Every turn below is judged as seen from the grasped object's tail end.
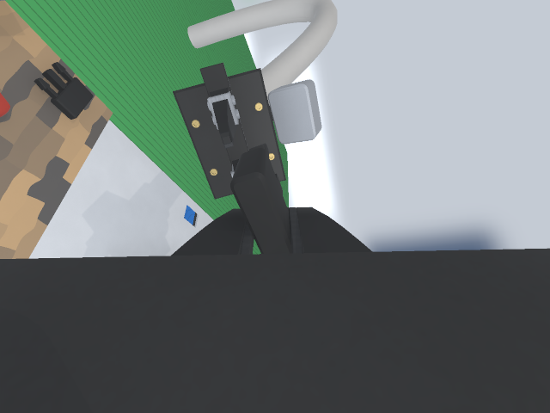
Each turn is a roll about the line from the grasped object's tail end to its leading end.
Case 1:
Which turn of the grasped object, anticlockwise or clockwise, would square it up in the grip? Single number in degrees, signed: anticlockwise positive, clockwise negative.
-17
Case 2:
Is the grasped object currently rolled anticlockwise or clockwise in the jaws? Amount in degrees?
17° anticlockwise
